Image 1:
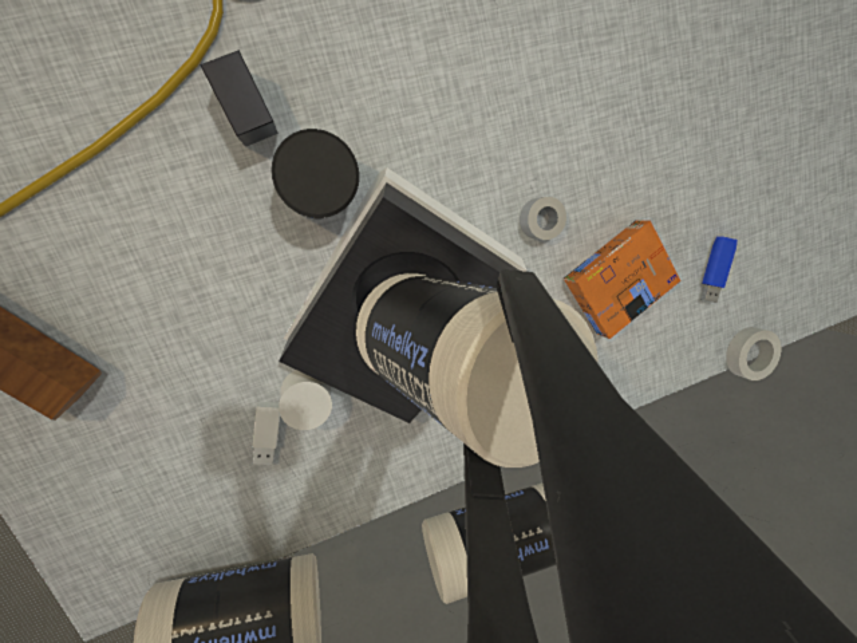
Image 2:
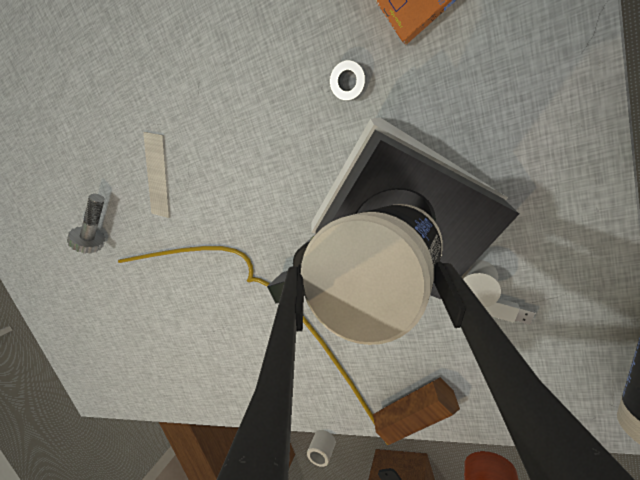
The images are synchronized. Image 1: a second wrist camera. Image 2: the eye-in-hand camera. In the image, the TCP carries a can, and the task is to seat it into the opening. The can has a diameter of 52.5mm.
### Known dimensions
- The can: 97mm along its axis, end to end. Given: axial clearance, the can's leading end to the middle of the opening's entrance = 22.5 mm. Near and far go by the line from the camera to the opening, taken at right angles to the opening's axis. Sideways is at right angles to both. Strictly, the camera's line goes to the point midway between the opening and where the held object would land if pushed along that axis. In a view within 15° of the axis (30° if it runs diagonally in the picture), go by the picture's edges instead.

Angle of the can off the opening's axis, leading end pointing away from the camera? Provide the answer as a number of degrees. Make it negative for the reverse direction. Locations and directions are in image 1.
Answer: 23.4
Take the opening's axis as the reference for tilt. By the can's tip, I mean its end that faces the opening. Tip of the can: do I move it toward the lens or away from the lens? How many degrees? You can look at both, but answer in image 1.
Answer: Toward the lens, 23.4°
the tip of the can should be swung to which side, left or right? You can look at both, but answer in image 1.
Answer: right
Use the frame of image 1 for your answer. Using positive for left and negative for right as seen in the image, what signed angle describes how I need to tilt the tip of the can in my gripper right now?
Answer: -23.7°
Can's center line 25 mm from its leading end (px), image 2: (393, 251)
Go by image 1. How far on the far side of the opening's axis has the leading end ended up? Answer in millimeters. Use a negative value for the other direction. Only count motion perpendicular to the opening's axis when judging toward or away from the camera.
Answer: 0.1
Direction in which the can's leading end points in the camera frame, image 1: [-0.44, -0.17, 0.88]
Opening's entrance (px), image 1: (408, 303)
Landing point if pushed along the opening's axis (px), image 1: (408, 303)
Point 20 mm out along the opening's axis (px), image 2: (399, 242)
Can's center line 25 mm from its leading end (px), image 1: (430, 338)
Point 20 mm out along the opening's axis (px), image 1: (407, 324)
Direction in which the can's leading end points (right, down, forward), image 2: [0.38, -0.14, 0.91]
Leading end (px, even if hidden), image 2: (400, 244)
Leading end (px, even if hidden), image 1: (407, 327)
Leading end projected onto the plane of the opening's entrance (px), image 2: (393, 226)
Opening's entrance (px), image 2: (393, 226)
